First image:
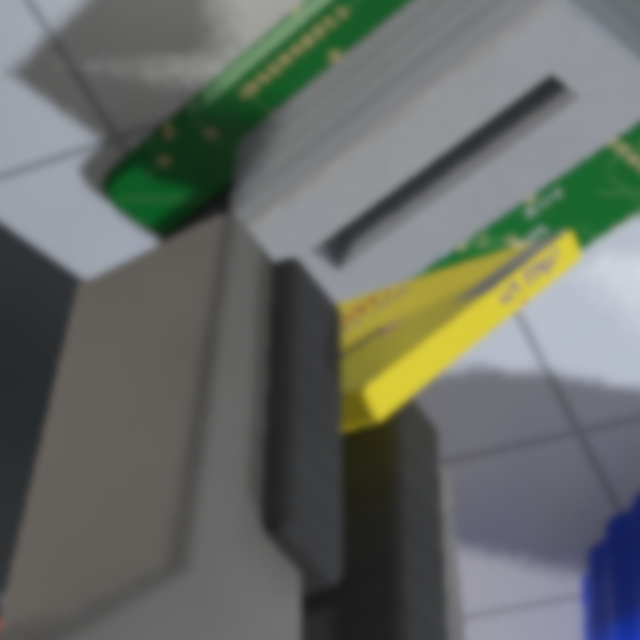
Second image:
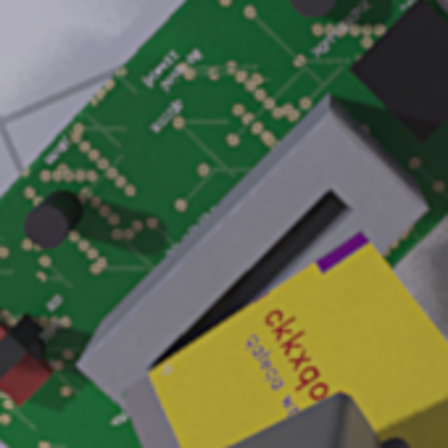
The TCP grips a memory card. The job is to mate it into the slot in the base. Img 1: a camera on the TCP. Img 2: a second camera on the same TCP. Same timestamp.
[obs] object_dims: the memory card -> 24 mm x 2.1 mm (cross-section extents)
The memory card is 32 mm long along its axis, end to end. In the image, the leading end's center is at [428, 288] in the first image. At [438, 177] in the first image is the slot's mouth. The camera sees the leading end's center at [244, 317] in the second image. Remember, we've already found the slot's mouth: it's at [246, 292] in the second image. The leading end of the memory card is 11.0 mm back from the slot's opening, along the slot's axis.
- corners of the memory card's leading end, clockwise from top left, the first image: [289, 317], [572, 229], [583, 257], [300, 342]
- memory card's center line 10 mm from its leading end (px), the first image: [367, 332]
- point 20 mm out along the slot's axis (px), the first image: [433, 367]
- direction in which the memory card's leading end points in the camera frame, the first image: [0.57, -0.32, 0.76]
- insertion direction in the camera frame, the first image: [0.16, -0.71, 0.69]
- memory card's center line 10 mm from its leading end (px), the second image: [291, 399]
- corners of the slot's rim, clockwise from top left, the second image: [145, 369], [330, 187], [354, 210], [168, 390]
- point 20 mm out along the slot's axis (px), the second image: [230, 371]
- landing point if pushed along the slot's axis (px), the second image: [252, 279]
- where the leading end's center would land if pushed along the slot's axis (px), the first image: [431, 189]
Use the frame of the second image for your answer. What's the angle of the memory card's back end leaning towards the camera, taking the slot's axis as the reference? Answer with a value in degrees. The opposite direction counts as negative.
-18.5
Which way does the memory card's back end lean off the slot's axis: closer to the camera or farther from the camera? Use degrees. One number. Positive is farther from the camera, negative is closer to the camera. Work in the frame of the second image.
18.5
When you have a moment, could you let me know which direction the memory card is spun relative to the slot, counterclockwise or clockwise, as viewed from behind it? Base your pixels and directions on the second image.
Clockwise
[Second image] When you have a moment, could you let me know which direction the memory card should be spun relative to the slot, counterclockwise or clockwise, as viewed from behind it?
Counterclockwise
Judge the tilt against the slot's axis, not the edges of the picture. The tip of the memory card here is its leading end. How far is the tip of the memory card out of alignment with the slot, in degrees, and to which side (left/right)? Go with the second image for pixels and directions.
28.1 degrees, left
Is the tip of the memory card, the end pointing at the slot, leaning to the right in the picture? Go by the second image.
No
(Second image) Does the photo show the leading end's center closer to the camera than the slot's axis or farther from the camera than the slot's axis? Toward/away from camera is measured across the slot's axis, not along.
closer
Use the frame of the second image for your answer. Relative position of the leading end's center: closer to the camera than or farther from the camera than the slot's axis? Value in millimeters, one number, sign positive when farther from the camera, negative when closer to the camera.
-1.3
